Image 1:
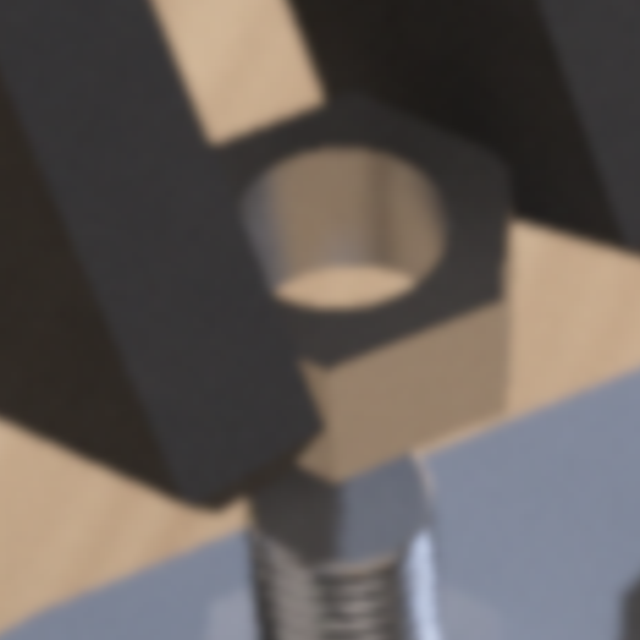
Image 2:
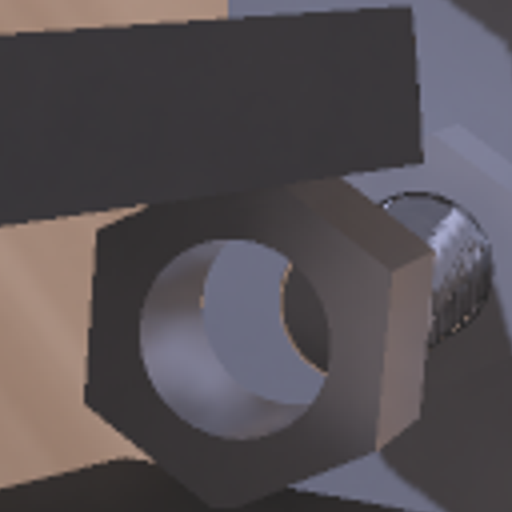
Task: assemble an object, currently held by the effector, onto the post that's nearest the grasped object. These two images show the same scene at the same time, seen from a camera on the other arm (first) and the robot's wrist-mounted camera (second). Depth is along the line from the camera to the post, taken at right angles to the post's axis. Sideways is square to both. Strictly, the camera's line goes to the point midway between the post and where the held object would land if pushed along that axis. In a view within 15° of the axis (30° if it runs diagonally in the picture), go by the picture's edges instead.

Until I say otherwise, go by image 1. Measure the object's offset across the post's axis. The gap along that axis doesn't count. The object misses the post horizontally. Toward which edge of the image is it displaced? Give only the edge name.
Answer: right
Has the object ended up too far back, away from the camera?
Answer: Yes
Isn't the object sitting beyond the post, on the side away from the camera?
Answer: Yes
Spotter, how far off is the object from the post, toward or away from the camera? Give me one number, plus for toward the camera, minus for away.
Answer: -1.0 mm
